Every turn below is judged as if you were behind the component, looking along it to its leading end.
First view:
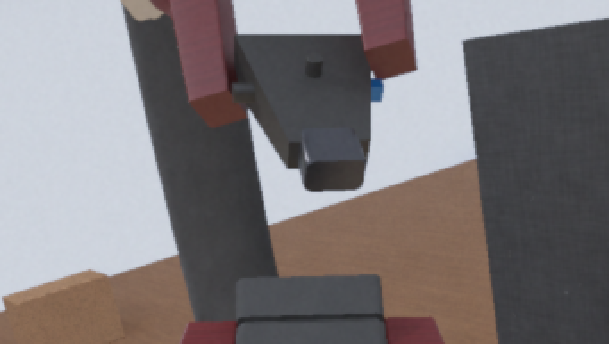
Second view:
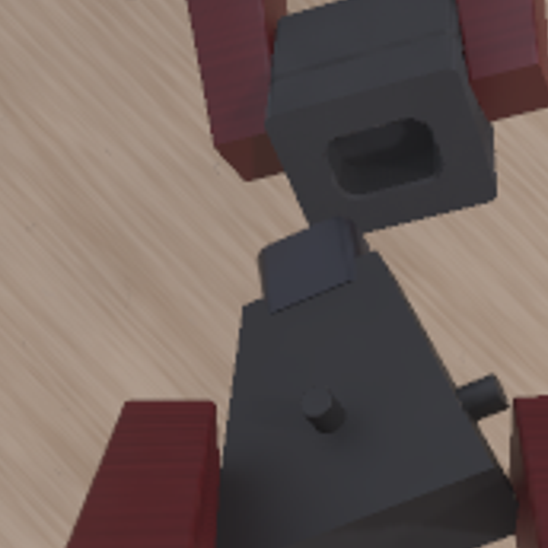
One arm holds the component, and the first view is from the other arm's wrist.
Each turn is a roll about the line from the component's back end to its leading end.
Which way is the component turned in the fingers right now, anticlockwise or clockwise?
Anticlockwise

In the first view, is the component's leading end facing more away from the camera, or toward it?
Toward

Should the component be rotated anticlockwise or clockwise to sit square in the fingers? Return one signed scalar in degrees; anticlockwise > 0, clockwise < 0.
-23
